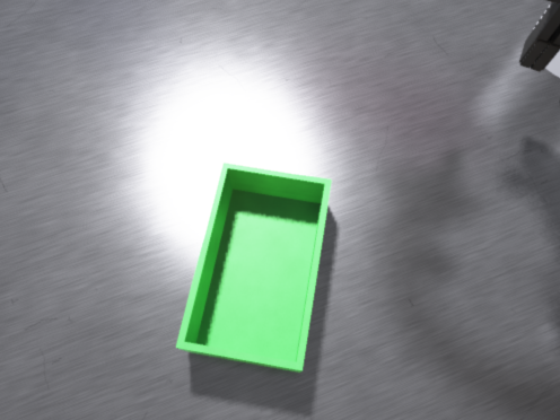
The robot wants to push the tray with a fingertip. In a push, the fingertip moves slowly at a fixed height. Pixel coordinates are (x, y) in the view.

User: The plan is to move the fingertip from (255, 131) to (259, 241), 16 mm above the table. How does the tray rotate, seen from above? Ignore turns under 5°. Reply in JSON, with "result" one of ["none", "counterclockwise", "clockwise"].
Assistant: {"result": "none"}
